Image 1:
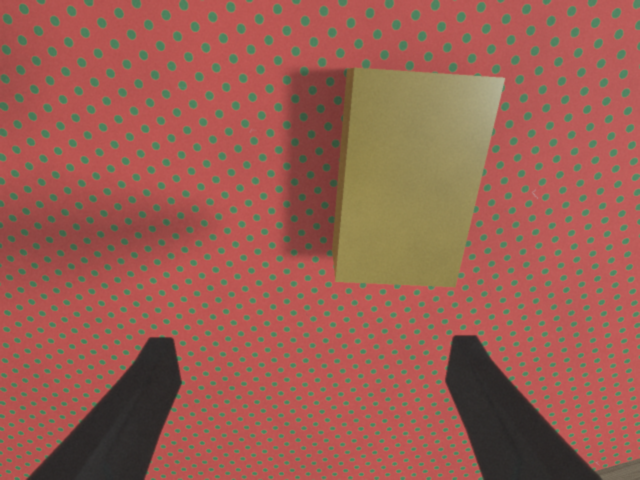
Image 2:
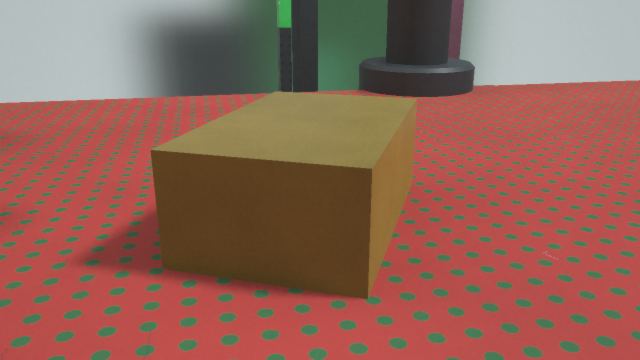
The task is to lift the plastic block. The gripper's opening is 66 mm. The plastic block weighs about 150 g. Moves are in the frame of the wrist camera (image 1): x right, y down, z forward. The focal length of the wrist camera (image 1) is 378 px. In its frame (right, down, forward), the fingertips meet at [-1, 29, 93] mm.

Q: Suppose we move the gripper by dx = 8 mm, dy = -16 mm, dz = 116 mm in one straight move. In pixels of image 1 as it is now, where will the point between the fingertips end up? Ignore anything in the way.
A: [331, 263]

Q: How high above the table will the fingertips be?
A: -1 mm

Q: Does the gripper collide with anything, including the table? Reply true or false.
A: true

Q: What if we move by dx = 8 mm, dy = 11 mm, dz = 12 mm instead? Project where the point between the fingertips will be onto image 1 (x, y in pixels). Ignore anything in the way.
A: [342, 385]

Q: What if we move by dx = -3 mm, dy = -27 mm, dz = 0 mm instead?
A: [303, 249]

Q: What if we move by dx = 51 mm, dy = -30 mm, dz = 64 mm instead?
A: [439, 238]

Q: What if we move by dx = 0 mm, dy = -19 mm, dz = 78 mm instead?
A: [316, 262]

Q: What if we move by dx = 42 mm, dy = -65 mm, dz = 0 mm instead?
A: [484, 93]

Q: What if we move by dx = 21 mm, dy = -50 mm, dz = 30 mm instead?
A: [379, 176]

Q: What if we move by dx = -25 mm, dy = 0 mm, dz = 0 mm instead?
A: [210, 358]

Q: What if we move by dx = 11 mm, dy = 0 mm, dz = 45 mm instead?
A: [347, 320]
